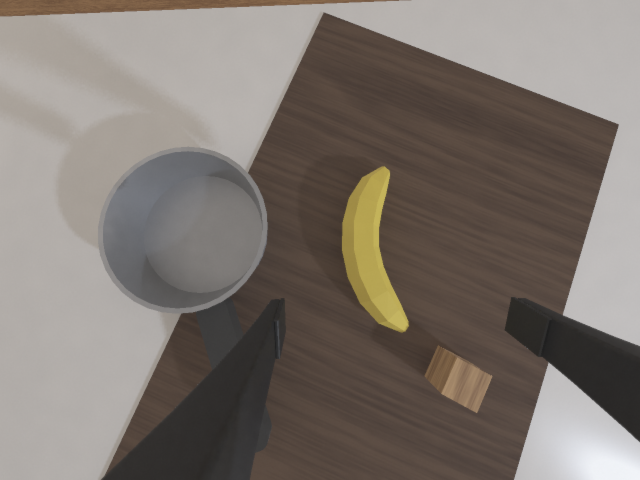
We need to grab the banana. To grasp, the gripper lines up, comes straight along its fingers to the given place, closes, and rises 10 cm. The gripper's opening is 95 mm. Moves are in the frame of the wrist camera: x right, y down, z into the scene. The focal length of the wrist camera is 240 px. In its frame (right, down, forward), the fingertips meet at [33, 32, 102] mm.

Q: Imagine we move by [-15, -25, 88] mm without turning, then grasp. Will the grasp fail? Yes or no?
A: No

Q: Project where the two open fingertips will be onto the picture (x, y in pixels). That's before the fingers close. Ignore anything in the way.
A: [282, 248] and [401, 247]

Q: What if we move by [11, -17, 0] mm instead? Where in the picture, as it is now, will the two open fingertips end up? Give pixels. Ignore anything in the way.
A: [311, 274] and [533, 273]

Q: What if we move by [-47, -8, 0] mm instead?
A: [175, 295] and [397, 294]

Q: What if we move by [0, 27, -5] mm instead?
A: [283, 385] and [517, 384]

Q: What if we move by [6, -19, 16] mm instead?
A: [303, 265] and [494, 265]

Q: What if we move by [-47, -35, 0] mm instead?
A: [174, 233] and [396, 232]

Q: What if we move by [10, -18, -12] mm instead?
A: [306, 276] and [557, 275]

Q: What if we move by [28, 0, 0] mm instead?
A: [350, 314] and [571, 313]

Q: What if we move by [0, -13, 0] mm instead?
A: [285, 284] and [507, 283]
